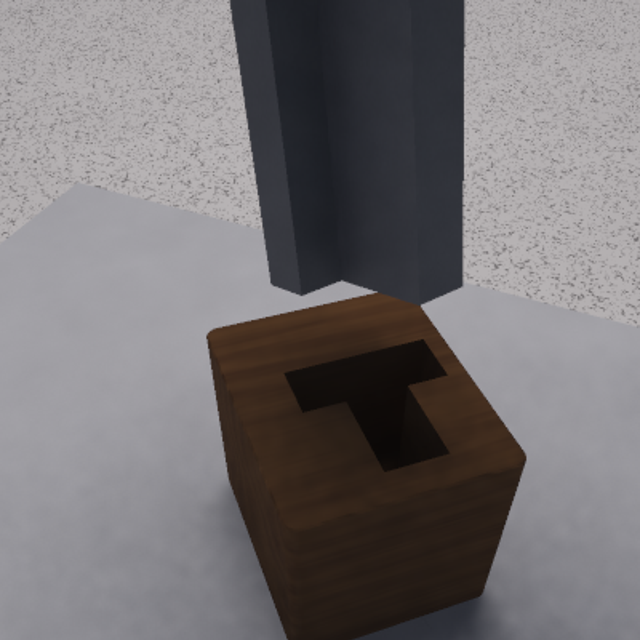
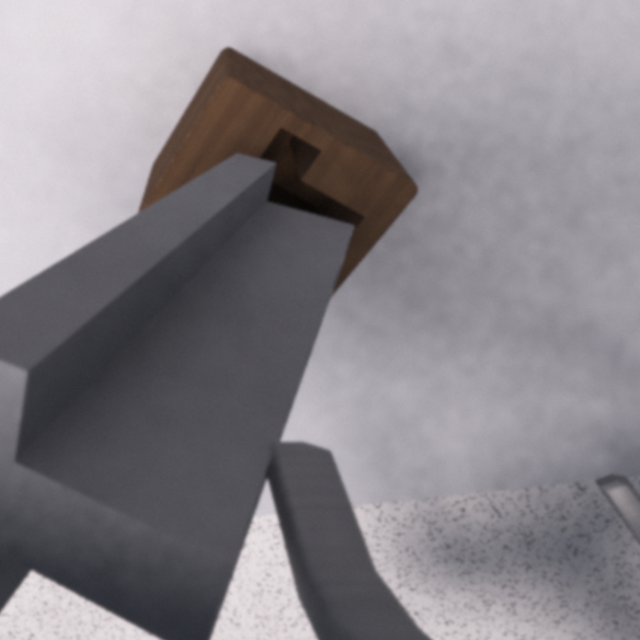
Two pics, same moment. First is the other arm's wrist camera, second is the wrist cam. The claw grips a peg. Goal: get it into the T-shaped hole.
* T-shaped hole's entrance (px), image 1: (384, 405)
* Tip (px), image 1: (382, 278)
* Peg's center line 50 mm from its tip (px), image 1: (368, 28)
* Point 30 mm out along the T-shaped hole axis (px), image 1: (393, 312)
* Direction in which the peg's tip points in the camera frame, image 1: [0.09, 0.82, 0.57]
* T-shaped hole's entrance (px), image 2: (297, 207)
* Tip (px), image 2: (283, 229)
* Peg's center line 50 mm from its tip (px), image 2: (244, 281)
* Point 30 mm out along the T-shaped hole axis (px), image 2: (307, 244)
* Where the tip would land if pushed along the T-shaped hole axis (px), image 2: (275, 190)
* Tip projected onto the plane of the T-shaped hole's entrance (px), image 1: (374, 380)

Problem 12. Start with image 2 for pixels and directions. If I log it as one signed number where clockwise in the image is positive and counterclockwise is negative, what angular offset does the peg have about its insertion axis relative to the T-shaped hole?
-20°

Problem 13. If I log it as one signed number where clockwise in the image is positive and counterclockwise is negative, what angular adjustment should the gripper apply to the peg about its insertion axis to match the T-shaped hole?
20°

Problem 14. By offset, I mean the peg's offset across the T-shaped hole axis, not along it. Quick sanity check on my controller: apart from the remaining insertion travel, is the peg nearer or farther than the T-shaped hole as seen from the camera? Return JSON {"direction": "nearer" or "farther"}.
{"direction": "nearer"}

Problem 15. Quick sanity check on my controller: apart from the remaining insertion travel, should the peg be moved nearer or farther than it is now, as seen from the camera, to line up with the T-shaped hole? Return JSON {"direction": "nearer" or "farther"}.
{"direction": "farther"}

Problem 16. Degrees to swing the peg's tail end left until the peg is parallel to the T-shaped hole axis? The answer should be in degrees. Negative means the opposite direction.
-12

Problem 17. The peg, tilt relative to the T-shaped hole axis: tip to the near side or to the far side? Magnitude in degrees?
Far side, 12°

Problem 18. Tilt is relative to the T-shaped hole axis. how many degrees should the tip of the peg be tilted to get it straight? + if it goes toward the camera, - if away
+12°

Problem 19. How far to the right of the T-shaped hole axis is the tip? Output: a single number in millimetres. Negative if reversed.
-5.8

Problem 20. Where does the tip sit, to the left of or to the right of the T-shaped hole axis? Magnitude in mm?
Left, 5.8 mm

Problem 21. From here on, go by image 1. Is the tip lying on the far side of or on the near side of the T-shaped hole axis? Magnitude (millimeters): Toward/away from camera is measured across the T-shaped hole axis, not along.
Far side, 9.2 mm

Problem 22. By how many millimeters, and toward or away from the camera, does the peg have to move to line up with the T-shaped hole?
9.2 mm toward the camera.
